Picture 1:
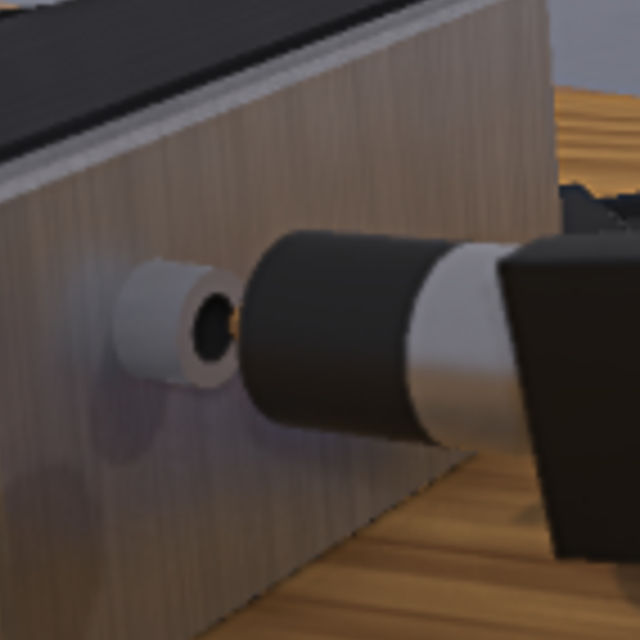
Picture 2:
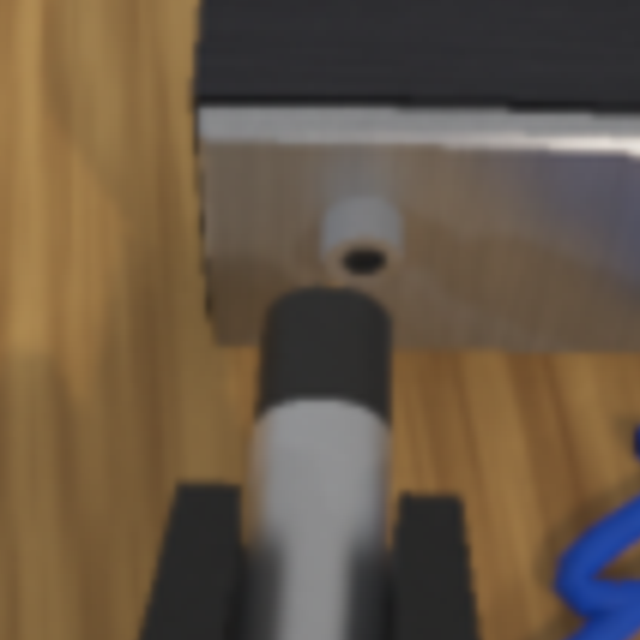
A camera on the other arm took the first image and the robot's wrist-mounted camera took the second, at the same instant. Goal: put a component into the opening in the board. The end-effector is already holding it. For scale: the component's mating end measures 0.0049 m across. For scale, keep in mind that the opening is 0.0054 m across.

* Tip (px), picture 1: (246, 322)
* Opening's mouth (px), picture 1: (214, 328)
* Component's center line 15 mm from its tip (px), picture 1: (411, 339)
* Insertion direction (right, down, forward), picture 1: [-0.87, -0.07, 0.49]
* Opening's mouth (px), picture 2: (363, 261)
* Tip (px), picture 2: (329, 291)
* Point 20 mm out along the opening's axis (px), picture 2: (367, 407)
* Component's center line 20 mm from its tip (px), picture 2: (322, 440)
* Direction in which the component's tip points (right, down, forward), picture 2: [0.07, -0.80, 0.59]
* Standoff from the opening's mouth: 6 mm
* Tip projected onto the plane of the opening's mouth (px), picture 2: (329, 247)
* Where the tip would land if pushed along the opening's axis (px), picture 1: (177, 312)

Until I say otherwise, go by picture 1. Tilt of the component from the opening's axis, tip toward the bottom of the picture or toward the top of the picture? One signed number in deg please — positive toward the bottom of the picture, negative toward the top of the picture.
2

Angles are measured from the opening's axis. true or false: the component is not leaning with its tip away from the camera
false

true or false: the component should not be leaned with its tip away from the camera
true

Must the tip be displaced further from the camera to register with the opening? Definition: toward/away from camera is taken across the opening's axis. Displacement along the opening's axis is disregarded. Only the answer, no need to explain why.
Yes

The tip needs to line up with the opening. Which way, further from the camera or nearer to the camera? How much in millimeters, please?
Further, 5 mm

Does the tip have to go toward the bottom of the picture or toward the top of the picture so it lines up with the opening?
Down

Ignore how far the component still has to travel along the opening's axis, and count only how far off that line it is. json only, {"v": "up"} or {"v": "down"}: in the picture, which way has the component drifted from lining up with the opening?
{"v": "up"}

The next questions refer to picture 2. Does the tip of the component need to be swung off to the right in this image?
No.

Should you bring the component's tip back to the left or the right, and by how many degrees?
The left, 2°

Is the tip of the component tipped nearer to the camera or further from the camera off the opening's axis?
Further
